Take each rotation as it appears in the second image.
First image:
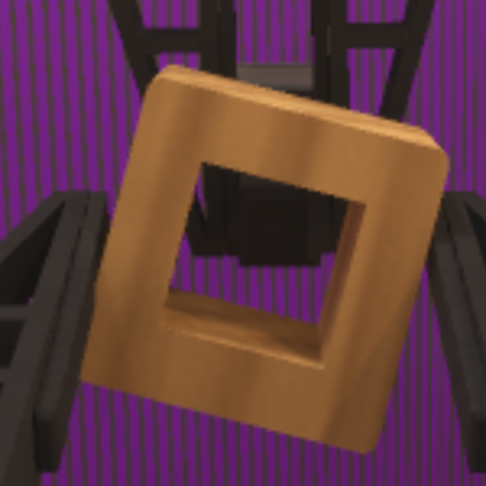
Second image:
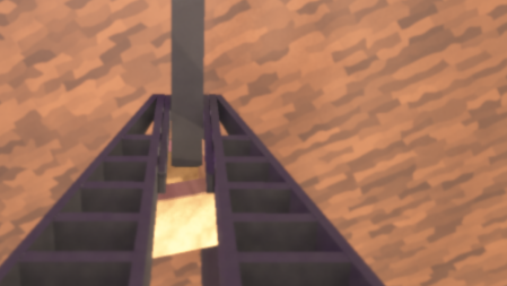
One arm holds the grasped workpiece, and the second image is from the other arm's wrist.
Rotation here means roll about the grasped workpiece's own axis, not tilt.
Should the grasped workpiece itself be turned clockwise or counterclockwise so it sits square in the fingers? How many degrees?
Clockwise, 14°
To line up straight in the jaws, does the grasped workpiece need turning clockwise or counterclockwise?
Clockwise
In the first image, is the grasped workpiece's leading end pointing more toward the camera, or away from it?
Away
